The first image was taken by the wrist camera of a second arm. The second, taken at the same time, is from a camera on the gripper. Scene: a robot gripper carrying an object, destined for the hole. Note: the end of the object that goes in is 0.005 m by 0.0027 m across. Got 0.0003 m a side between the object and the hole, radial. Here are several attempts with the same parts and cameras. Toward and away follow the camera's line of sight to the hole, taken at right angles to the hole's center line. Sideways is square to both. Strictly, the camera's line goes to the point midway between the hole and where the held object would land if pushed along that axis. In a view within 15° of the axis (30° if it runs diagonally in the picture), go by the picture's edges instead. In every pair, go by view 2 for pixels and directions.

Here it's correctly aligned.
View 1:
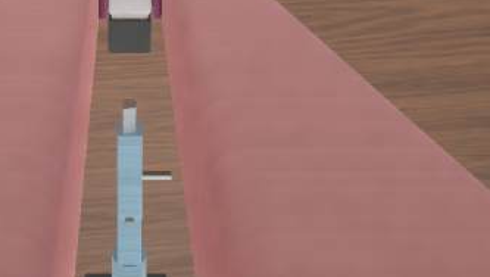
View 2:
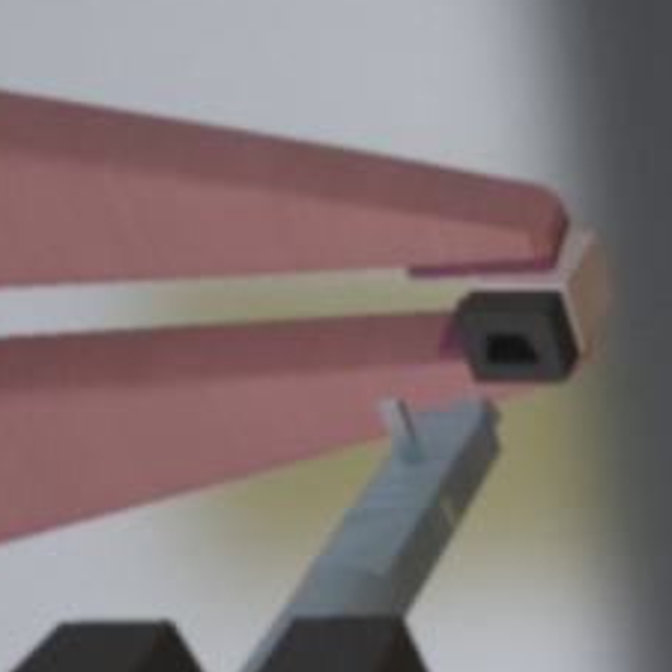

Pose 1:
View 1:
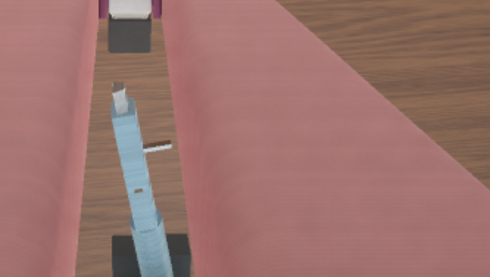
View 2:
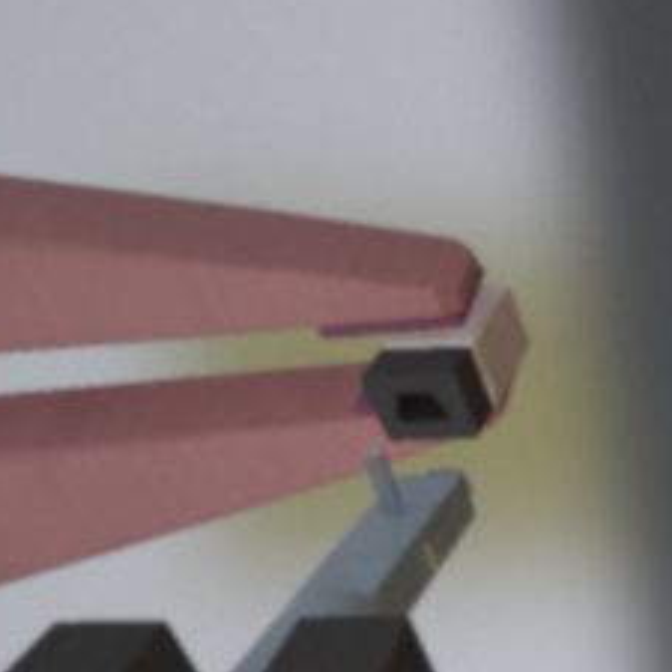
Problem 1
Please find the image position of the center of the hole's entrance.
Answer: [420, 407]

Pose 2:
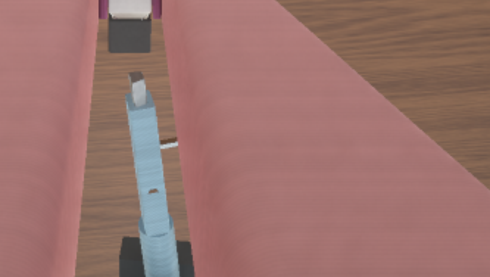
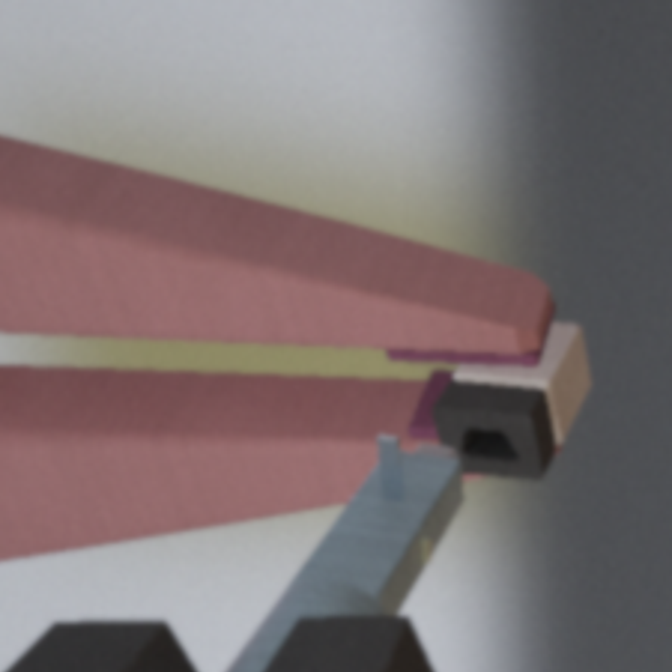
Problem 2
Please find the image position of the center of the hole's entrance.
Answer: [488, 444]
